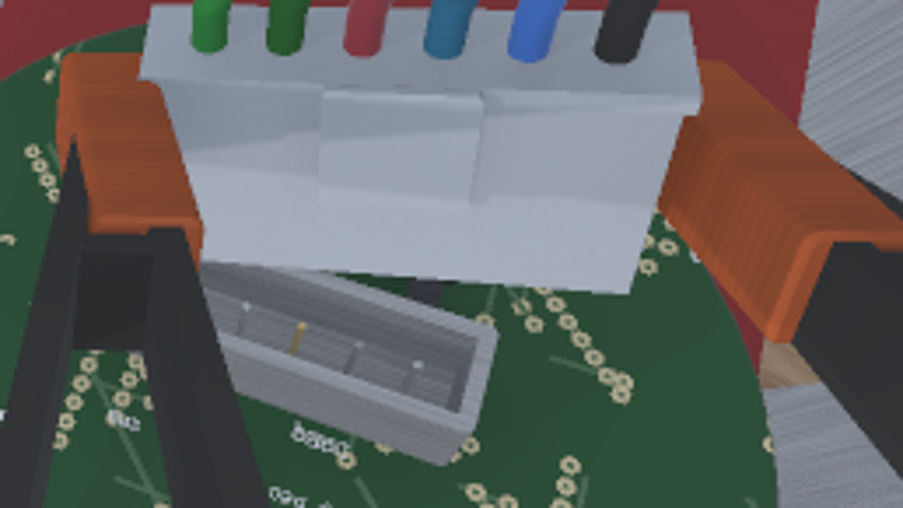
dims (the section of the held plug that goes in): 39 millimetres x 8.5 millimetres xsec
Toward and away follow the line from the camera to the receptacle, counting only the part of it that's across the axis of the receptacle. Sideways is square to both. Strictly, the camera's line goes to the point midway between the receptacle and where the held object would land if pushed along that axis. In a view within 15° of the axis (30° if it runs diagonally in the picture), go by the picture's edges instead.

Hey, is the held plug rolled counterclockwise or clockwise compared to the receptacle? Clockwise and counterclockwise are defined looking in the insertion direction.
counterclockwise
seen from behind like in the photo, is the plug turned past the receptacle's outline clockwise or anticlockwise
anticlockwise
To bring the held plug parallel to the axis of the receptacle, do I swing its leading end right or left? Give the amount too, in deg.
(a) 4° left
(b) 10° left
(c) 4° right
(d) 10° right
b
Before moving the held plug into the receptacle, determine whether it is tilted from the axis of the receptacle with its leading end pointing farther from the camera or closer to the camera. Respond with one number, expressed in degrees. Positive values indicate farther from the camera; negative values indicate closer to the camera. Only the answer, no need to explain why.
-9
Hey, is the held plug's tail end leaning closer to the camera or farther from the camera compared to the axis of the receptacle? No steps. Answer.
farther
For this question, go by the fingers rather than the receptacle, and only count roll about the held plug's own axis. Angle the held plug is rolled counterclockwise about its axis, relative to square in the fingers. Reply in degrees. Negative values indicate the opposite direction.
-13
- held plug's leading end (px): (384, 240)
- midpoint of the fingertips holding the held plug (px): (380, 103)
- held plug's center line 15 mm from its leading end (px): (394, 130)
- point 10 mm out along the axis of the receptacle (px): (288, 271)
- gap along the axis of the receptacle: 20.0 mm
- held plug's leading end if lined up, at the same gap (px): (302, 226)
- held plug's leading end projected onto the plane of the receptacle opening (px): (347, 323)
